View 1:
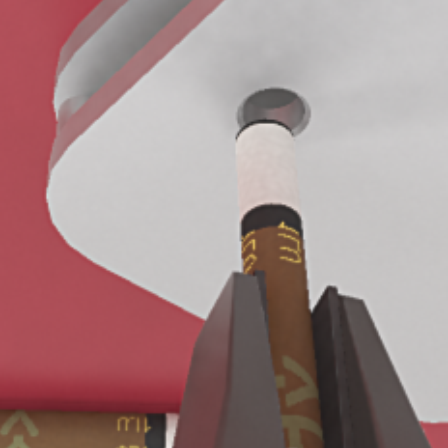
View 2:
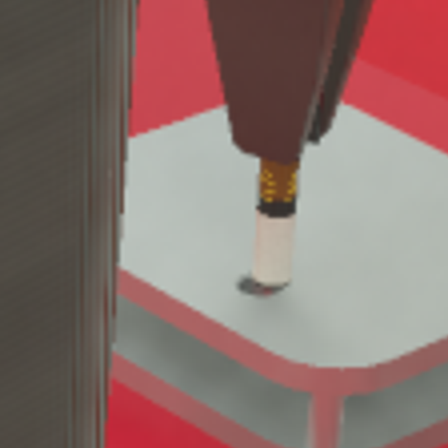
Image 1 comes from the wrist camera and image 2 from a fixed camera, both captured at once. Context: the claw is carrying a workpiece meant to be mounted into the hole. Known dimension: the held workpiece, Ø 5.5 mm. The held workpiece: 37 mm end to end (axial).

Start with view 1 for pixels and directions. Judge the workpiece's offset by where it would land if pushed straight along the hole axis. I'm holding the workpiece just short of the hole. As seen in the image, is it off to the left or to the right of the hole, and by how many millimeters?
To the left, 1 mm

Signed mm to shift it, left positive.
-1 mm

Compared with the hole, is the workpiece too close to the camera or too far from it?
Too far

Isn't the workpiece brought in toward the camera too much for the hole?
No

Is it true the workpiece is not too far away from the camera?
No
